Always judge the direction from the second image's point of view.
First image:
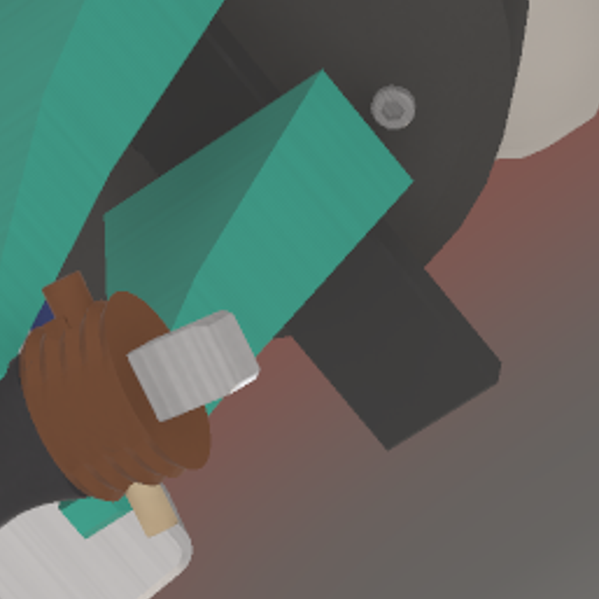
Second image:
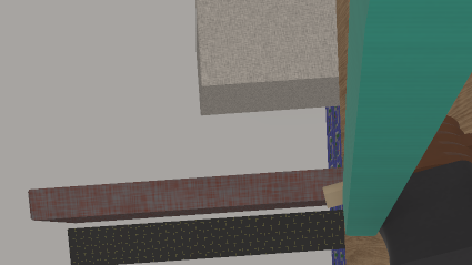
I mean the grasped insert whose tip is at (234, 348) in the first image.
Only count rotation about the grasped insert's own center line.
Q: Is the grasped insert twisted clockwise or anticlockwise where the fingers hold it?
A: Anticlockwise
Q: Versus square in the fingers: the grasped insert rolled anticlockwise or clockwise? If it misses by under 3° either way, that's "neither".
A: Anticlockwise
